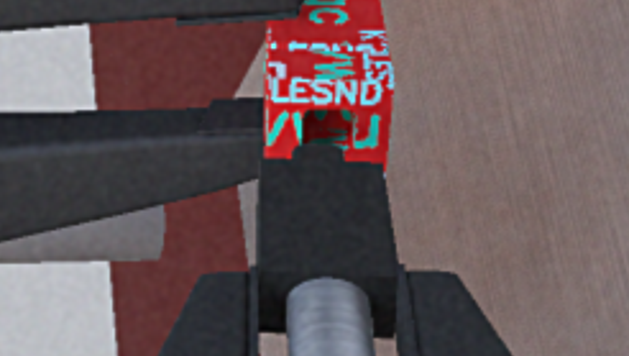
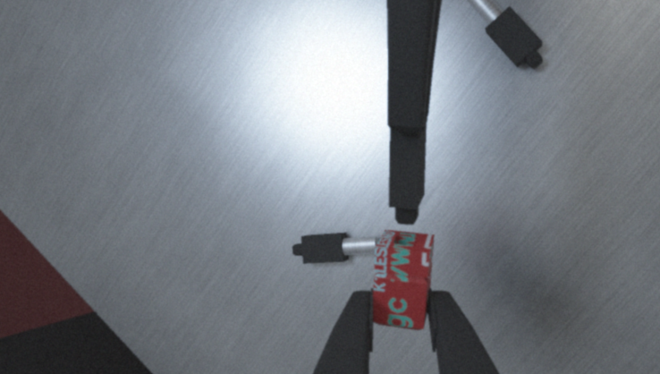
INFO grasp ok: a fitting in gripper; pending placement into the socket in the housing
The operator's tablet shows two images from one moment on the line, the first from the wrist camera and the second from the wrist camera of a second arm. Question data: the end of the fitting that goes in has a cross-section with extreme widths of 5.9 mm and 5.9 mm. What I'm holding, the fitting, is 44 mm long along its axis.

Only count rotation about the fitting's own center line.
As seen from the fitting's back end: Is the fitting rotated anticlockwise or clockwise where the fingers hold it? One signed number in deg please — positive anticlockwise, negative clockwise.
-4
